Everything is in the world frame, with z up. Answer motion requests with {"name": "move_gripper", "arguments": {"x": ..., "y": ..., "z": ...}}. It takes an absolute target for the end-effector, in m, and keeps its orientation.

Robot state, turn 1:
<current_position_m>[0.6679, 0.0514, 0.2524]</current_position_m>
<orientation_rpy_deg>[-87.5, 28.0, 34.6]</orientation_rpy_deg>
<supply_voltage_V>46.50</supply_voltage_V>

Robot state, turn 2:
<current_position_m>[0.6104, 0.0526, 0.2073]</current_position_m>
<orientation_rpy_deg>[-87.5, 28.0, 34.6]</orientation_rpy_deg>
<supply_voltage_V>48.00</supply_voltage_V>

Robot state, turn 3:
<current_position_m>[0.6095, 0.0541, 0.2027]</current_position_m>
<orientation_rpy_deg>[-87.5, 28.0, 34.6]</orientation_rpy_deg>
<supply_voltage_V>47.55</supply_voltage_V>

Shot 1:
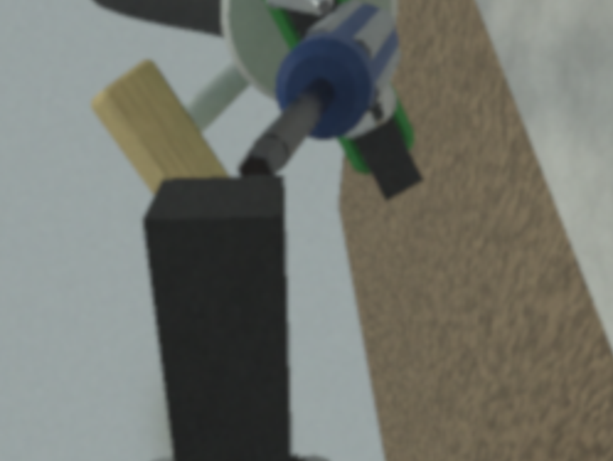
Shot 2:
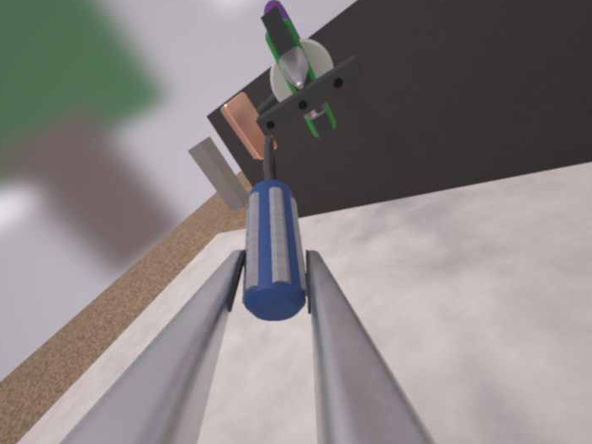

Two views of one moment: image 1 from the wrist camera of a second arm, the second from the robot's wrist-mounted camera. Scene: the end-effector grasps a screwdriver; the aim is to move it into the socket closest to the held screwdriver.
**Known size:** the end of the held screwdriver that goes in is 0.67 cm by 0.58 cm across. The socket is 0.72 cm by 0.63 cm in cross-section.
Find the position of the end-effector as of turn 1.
[0.6679, 0.0514, 0.2524]

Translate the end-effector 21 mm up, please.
{"name": "move_gripper", "arguments": {"x": 0.6095, "y": 0.0541, "z": 0.2237}}
